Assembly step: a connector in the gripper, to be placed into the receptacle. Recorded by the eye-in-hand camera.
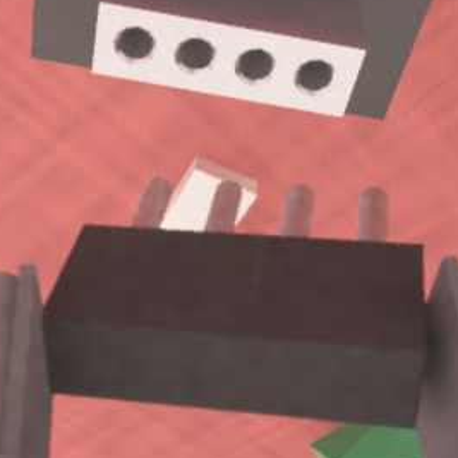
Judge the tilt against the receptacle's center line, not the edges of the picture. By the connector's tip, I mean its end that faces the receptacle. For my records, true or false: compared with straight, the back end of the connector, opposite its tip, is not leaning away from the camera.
True
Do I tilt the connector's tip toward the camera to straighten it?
Yes.
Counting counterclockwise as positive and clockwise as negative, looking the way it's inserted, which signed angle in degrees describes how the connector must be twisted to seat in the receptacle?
-13.5°
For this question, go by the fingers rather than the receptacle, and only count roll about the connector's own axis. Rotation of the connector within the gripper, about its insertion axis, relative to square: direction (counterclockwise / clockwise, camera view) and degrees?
counterclockwise, 3.2°
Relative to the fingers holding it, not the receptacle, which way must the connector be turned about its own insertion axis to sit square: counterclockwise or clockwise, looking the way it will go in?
Clockwise
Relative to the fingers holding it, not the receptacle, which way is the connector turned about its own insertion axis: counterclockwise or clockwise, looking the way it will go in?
Counterclockwise
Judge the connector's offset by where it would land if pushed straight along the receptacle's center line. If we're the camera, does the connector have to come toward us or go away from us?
toward us
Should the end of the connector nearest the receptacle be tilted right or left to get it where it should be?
left
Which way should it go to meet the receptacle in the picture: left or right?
Left
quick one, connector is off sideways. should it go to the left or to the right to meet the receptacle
to the left
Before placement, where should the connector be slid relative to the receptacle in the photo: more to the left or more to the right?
It should be slid more to the left.
